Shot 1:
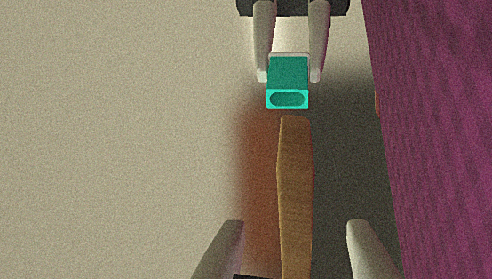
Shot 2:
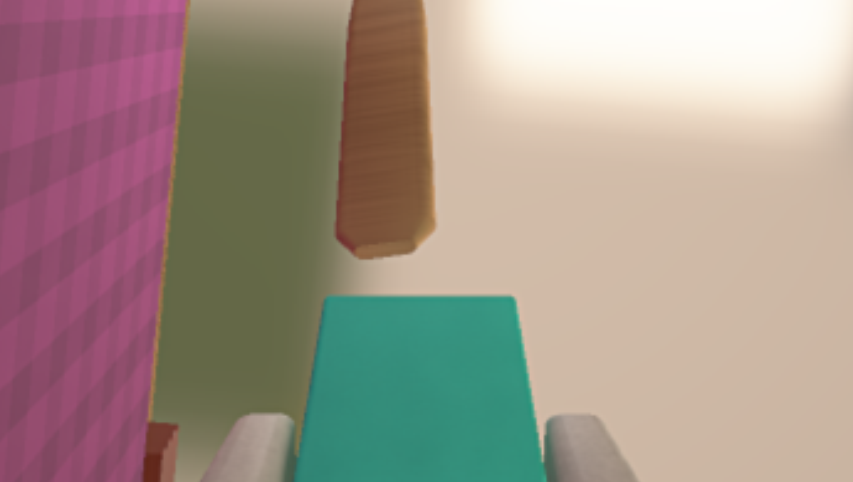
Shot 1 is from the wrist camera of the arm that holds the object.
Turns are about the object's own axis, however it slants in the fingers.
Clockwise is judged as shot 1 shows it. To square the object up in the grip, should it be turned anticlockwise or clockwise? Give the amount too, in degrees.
Anticlockwise, 9.5 deg
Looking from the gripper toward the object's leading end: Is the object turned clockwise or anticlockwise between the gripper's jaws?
Clockwise
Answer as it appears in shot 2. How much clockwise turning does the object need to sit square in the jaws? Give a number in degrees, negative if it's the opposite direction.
+9.5
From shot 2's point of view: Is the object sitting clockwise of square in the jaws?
No
